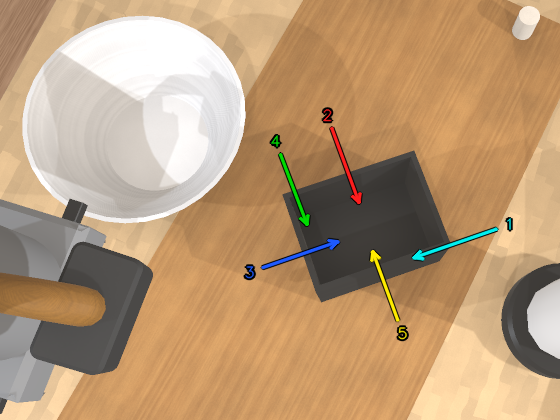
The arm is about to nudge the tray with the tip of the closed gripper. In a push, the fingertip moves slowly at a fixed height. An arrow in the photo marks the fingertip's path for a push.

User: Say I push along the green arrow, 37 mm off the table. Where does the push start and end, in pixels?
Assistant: From [280, 154] to [307, 224]

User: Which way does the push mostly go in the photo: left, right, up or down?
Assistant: down

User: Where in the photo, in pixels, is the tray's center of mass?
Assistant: [365, 231]

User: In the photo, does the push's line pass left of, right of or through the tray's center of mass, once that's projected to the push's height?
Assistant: Left of it

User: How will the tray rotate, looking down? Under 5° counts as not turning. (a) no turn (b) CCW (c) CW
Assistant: b
